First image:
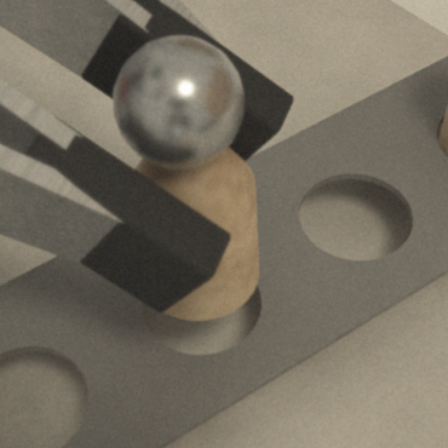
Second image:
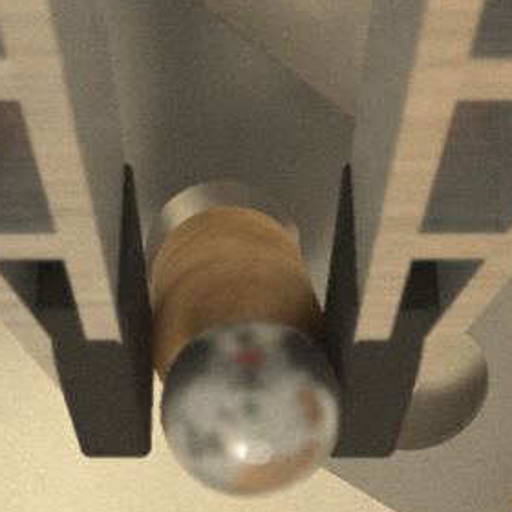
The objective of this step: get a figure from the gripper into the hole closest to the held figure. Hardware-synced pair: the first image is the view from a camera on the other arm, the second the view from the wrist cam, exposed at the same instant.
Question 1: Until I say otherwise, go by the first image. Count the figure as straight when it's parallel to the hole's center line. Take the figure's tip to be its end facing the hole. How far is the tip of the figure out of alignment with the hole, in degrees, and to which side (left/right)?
2.3 degrees, right

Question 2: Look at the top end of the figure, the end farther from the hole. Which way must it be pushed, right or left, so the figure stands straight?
Right

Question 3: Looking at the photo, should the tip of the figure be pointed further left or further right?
It should be pointed further left.

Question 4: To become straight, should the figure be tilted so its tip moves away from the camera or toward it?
It should be tilted so its tip moves away from the camera.

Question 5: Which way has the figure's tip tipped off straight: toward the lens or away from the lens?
Toward the lens, by 3.0°.
